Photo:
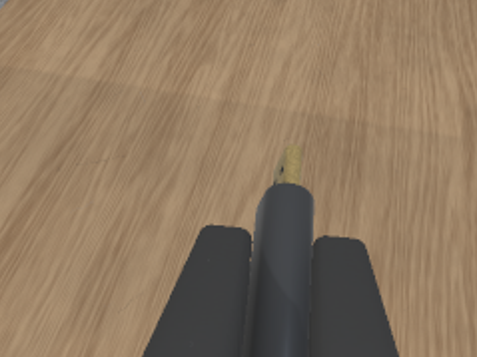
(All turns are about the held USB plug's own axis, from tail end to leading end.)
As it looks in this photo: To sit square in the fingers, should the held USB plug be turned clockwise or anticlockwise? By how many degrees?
14.5° anticlockwise

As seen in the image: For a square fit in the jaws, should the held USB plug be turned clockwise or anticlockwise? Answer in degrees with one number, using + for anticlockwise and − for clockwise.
14.5

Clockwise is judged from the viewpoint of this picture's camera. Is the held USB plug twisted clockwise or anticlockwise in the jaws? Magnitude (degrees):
14.5° clockwise
